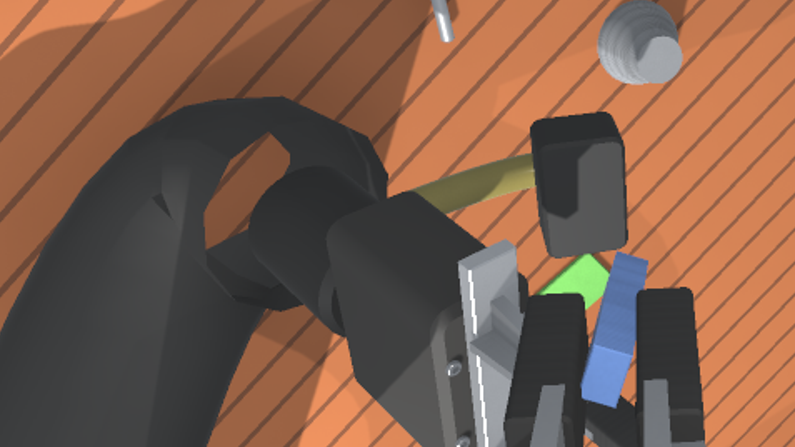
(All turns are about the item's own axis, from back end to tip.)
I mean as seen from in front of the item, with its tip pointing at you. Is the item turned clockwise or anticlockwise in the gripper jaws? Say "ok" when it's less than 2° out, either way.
Anticlockwise
